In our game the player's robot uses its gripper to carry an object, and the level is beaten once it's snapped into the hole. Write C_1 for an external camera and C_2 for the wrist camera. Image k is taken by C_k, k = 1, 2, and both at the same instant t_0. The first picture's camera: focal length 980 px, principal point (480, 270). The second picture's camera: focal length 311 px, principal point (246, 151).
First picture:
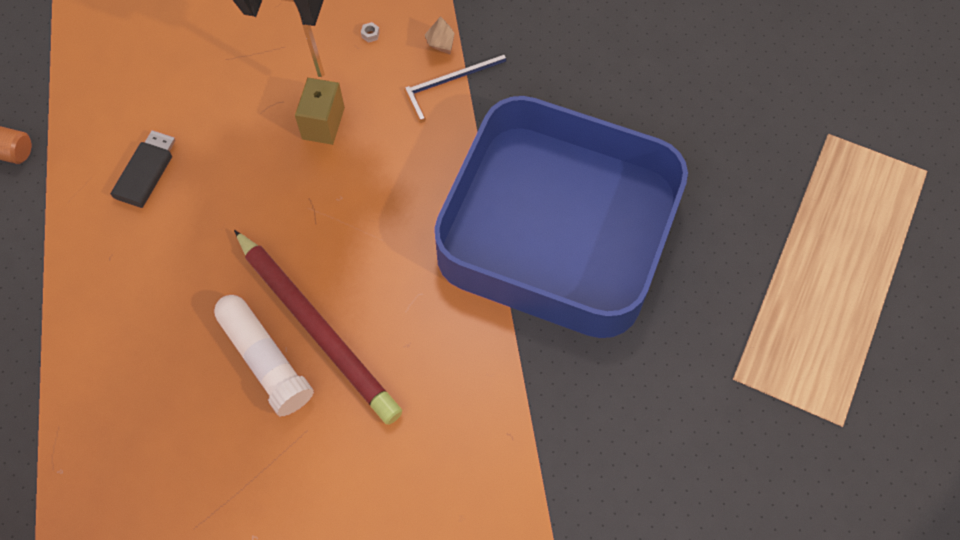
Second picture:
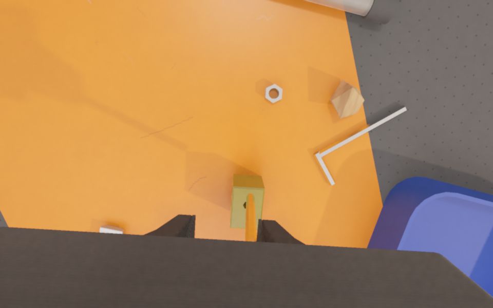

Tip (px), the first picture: (321, 74)
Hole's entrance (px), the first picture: (317, 94)
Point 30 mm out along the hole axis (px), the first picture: (308, 60)
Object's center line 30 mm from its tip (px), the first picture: (310, 38)
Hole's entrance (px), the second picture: (247, 205)
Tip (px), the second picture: (250, 196)
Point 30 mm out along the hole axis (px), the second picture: (249, 229)
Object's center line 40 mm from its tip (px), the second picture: (250, 230)
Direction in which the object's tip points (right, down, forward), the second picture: [0.01, -0.20, 0.98]
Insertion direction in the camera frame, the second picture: [-0.03, -0.22, 0.98]
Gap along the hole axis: 0.0075 m
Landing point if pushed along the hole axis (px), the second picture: (249, 192)
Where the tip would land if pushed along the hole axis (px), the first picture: (323, 82)

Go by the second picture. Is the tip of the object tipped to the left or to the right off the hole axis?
Right

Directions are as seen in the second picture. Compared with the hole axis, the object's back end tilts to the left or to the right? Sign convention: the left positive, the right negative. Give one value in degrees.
2

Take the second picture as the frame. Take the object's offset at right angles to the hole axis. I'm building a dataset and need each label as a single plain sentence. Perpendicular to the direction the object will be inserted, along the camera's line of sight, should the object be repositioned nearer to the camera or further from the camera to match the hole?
It should be repositioned further from the camera.

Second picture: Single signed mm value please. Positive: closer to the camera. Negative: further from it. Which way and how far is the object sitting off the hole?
7.7

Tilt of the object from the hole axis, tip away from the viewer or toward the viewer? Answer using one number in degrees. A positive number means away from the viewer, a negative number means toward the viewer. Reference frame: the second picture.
1

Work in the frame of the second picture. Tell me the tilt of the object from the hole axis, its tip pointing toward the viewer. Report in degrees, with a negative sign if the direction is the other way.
-1

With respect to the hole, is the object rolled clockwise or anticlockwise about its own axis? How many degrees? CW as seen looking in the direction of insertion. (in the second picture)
Hard to tell from this view: probably between 12 degrees clockwise and 20 degrees anticlockwise. I'd look again from closer, or from another side.

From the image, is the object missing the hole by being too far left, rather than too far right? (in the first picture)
No

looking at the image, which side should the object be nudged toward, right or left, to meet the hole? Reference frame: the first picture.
left
